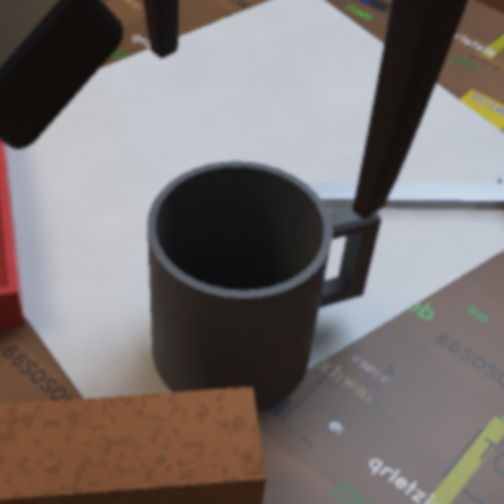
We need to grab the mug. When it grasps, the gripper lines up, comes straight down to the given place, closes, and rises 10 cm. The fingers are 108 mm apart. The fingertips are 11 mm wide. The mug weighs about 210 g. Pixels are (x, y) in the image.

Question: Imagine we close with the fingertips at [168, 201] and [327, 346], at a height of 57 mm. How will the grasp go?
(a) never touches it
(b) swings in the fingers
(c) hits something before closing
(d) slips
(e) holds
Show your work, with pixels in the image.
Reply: Way in: clear.
The fingers overlap it by 31 mm from their tips.
Width at the pads: 76 mm
Once gripped, the pads press on it head-on.
Weight: about 210 g
Center of mass: [246, 296], 3 mm horizontally from the middle of where it's gripped
The pads can hold that.
Answer: e
